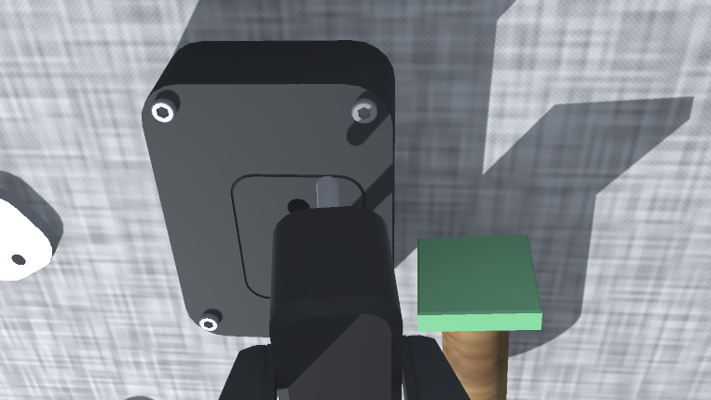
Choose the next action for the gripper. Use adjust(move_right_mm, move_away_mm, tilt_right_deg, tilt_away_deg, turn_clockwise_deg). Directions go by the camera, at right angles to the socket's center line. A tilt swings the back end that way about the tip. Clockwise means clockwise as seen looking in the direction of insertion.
adjust(-5.1, 11.4, -8, 1, 0)

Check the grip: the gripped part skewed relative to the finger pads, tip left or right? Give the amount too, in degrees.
0°
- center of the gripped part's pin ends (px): (329, 220)
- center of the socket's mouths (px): (301, 241)
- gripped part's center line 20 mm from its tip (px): (333, 284)
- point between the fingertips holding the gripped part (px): (337, 347)
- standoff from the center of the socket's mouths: 5.2 mm
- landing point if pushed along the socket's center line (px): (331, 206)
